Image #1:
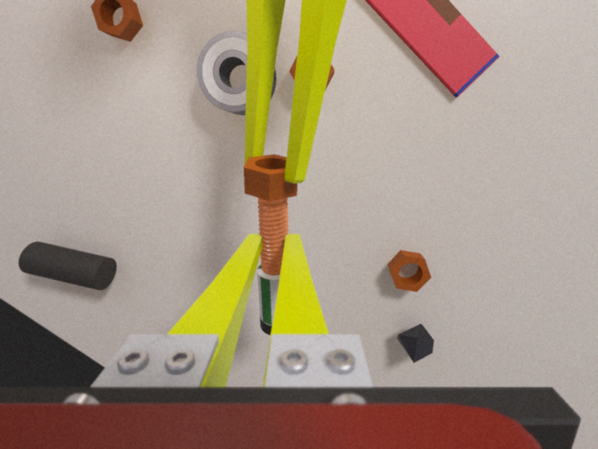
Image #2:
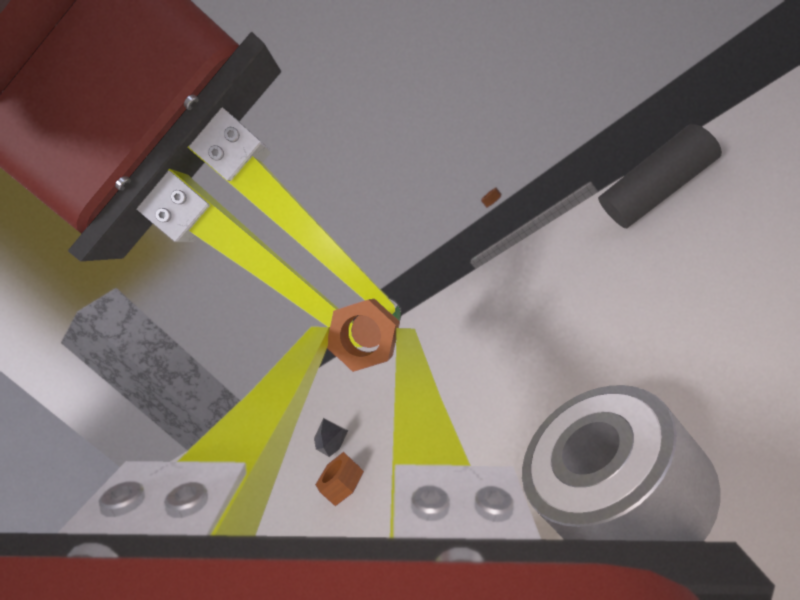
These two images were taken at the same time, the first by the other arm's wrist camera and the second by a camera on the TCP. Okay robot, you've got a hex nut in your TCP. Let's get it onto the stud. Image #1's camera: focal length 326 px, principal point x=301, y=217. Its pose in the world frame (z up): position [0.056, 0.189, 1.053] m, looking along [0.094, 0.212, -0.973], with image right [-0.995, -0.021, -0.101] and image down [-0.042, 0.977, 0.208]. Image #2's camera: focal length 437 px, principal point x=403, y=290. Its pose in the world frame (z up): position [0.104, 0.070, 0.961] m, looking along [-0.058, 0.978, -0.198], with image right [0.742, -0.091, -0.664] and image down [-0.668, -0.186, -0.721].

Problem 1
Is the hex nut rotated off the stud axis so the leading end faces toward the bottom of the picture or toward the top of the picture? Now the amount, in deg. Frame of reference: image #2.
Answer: Down, 1°
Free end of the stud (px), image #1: x=272, y=198
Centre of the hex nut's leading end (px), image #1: x=272, y=189
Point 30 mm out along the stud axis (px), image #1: x=269, y=117
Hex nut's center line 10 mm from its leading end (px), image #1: x=272, y=164
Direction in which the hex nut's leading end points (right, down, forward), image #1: [-0.05, 0.88, 0.47]
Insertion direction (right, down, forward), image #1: [0.00, 0.91, 0.40]
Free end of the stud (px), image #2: x=368, y=330
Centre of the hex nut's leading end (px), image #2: x=367, y=332
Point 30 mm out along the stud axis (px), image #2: x=354, y=345
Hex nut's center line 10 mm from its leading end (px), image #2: x=360, y=335
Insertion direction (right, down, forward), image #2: [0.05, -0.04, 1.00]
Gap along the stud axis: 4 mm
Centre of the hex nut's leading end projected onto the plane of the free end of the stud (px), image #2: x=369, y=330
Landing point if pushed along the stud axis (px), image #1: x=272, y=197
